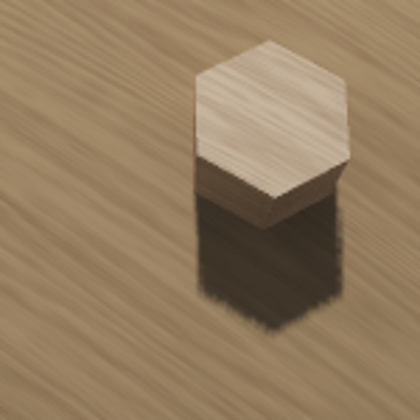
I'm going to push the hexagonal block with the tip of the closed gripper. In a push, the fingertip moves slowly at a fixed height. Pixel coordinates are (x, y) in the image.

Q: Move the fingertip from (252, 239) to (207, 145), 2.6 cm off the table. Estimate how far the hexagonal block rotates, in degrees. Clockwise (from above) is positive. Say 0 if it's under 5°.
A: 32

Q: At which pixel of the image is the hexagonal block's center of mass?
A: (266, 137)

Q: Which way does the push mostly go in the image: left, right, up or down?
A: up
